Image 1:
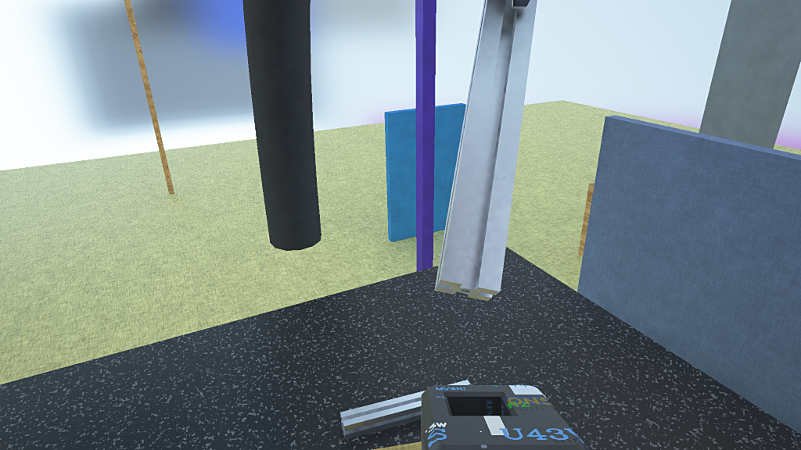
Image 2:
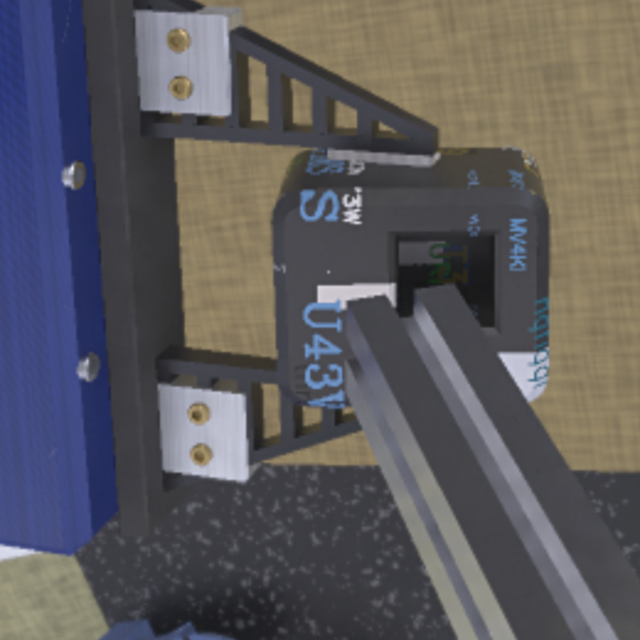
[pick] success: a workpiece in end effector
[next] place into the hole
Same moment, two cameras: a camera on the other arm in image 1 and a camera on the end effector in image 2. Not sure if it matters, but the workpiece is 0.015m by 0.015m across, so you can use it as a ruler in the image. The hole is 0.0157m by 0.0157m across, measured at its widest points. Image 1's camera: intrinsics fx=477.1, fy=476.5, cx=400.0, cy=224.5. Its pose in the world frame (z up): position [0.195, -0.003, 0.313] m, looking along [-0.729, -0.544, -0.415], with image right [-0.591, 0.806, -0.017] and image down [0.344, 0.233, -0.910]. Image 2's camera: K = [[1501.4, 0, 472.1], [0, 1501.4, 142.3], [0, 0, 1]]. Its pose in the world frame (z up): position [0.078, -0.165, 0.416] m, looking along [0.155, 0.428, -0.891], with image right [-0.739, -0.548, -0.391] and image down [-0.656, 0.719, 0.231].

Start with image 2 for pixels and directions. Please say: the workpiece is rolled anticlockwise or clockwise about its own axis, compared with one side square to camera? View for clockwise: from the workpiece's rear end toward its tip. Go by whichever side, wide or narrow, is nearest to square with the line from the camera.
clockwise

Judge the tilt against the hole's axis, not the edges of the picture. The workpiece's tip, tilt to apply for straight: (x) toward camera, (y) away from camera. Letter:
y

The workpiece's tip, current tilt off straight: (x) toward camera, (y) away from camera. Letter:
x

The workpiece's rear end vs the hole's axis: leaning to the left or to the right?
right

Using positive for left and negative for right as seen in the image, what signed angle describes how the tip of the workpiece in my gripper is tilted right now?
18°

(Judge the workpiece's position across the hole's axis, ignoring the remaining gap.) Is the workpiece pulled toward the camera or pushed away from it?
pulled

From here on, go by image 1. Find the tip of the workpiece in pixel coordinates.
(465, 291)

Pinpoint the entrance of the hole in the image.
(478, 402)

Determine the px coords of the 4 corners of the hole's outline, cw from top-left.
(446, 392), (500, 392), (513, 414), (452, 414)

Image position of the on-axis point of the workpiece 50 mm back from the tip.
(490, 125)

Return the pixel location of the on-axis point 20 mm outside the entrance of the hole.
(478, 330)

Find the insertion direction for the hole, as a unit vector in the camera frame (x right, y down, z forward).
[0.00, 1.00, 0.00]

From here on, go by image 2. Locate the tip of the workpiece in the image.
(399, 338)

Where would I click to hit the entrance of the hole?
(445, 284)

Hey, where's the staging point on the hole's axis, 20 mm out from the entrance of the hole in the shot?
(445, 334)

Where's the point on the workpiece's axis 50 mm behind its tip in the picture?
(534, 589)

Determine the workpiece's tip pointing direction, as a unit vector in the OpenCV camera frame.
[-0.33, -0.43, 0.84]

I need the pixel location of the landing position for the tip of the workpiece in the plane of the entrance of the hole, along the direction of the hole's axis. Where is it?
(404, 258)

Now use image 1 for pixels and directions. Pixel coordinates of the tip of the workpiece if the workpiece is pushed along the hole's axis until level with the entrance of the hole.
(465, 411)

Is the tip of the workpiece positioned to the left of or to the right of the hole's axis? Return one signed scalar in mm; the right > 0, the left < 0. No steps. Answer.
-3.4
